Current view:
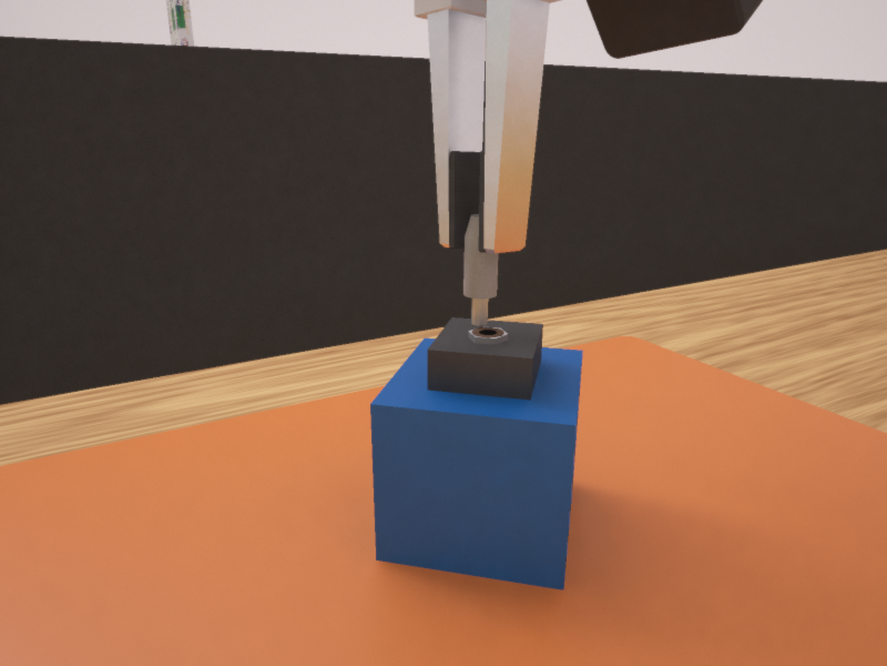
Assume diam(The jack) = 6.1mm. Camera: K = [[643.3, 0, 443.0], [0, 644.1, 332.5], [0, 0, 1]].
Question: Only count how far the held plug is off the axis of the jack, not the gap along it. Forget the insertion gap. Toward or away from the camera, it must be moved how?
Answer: Toward the camera

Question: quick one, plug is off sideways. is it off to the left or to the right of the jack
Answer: to the left
